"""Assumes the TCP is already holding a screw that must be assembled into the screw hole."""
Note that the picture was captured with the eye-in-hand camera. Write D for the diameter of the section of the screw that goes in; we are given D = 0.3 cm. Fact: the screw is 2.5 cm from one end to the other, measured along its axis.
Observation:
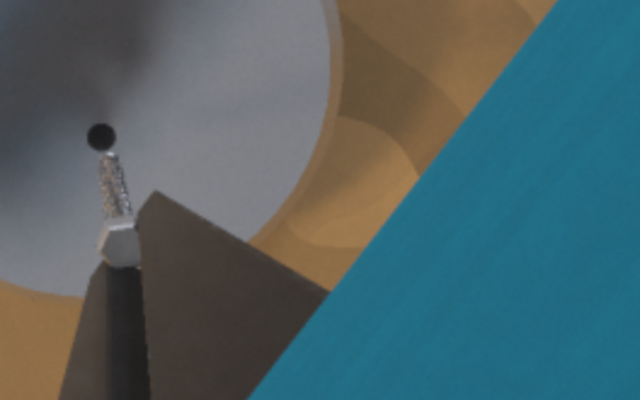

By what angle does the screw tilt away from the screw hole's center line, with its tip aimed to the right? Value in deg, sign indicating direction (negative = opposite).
-1

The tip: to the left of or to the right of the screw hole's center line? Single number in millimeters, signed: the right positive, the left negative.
0.6

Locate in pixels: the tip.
(109, 165)

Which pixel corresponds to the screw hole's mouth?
(101, 137)

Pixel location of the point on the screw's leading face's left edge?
(96, 166)

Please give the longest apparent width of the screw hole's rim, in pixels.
29 px

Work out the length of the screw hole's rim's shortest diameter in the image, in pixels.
28 px

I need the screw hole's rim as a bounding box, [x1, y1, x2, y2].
[86, 123, 116, 151]

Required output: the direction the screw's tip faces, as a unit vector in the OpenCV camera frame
[-0.03, -0.28, 0.96]

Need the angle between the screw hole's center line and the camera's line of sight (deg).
17°

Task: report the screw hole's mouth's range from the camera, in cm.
18.5 cm

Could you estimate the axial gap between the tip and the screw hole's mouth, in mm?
9.6 mm

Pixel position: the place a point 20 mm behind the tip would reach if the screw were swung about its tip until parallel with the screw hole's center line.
(115, 225)

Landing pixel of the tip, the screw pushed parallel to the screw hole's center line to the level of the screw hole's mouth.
(106, 140)

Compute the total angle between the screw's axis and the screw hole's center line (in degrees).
2°
